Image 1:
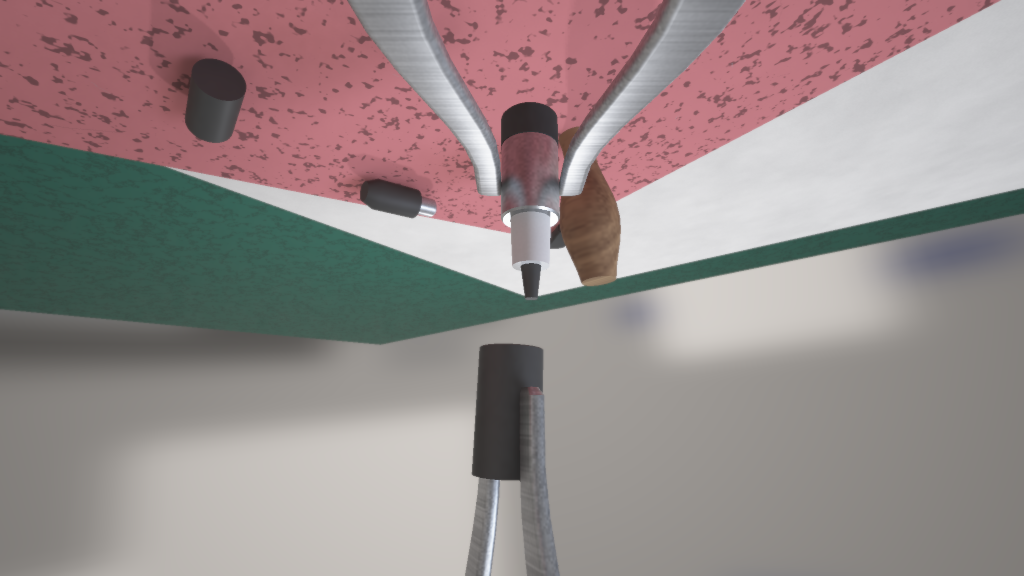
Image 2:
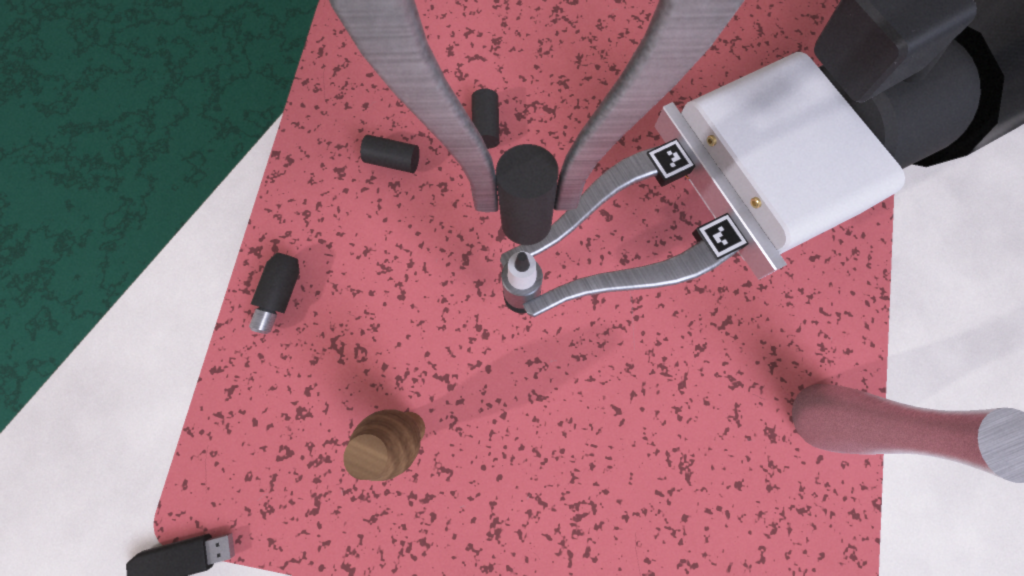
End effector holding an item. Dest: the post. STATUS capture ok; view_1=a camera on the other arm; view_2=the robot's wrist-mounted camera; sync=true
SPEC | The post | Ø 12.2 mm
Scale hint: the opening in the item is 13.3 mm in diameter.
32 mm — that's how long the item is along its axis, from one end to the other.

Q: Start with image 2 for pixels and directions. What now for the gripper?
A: Swing the item's tail end 3° closer to the camera, pivoting on its leading end. Shift the item 1.3 mm left and 7.1 mm closer to the camera. Then slide it straight on.
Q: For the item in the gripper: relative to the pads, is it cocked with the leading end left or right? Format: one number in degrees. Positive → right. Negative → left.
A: 1
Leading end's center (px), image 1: [511, 348]
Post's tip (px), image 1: [531, 298]
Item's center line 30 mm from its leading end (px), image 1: [506, 467]
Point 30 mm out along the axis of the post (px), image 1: [532, 406]
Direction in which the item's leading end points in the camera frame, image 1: [0.04, -0.96, 0.27]
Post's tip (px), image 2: [522, 256]
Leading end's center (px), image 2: [526, 222]
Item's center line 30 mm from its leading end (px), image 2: [527, 174]
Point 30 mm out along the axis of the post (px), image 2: [522, 223]
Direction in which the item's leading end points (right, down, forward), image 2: [0.02, 0.31, 0.95]
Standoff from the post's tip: 14.8 mm
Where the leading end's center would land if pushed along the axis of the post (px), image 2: [526, 238]
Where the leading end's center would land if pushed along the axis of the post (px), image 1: [511, 294]
